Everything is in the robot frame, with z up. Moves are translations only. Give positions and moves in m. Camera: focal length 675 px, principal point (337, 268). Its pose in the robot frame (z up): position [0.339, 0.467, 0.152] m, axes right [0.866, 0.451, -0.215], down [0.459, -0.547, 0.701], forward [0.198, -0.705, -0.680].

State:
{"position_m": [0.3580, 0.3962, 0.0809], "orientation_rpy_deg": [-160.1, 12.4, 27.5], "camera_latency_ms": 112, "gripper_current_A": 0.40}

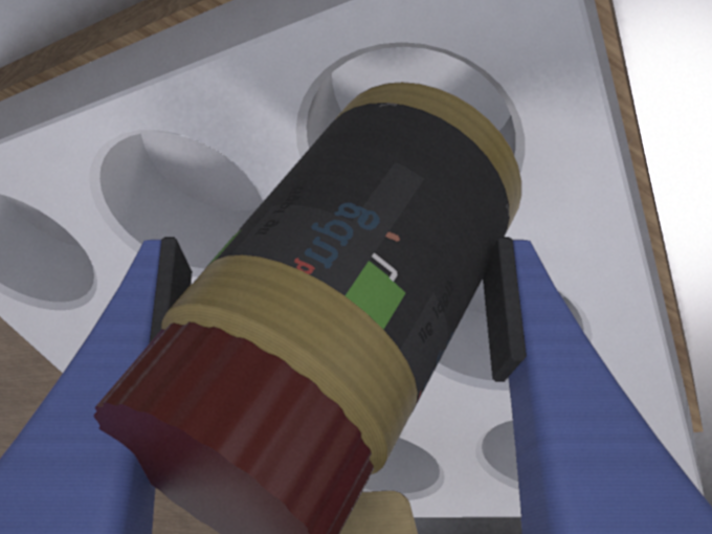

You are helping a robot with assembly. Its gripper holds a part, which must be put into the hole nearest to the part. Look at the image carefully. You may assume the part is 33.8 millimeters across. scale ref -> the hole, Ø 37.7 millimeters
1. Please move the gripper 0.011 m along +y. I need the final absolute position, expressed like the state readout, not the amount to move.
[0.3580, 0.4072, 0.0809]
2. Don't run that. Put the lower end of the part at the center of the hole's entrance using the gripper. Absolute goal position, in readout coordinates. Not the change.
[0.3548, 0.3927, 0.0753]
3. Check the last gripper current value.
0.40 A
